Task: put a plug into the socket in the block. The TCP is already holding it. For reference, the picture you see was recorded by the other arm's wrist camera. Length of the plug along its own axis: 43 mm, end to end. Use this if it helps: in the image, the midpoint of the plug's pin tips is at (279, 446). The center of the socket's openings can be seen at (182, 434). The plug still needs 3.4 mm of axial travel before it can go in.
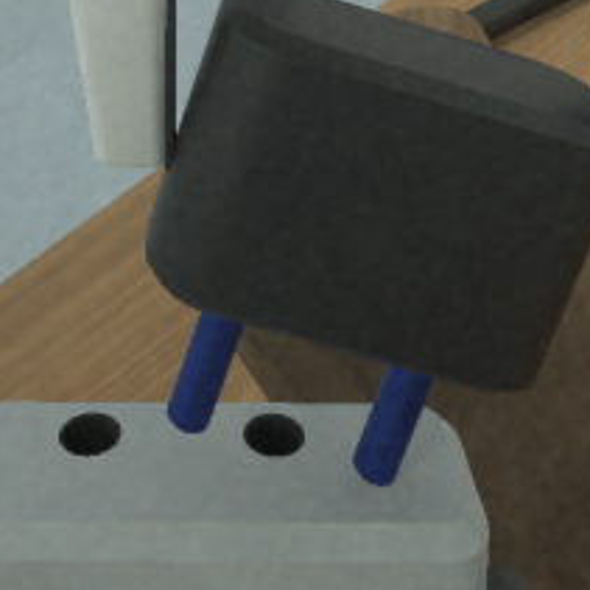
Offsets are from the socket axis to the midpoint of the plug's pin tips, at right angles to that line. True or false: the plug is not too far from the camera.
True
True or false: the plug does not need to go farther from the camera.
False
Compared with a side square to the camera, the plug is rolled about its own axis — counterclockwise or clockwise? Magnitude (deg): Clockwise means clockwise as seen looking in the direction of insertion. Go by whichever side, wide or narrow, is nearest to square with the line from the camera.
Counterclockwise, 18°
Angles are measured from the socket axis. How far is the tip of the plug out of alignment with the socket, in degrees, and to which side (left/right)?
17 degrees, left
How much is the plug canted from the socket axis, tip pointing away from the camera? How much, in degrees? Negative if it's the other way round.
+2
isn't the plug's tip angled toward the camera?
no
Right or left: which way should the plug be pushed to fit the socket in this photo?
It should be pushed to the left.
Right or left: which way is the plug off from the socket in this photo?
It's off to the right.
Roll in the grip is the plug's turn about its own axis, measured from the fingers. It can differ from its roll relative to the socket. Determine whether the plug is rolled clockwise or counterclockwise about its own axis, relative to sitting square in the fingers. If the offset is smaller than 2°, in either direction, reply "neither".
neither
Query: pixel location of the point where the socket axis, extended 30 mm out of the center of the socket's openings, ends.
(184, 159)
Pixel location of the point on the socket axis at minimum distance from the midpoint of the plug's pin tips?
(182, 404)
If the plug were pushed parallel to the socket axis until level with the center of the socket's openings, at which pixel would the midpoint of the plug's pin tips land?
(279, 477)
